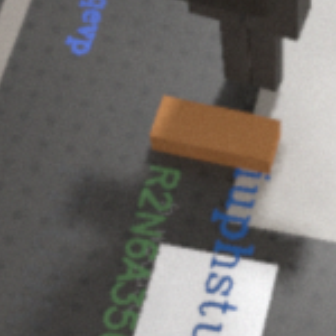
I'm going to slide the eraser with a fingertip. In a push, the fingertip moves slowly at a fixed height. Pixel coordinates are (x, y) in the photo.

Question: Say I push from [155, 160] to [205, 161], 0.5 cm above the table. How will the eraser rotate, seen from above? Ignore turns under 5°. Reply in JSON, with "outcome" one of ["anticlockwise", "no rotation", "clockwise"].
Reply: {"outcome": "no rotation"}
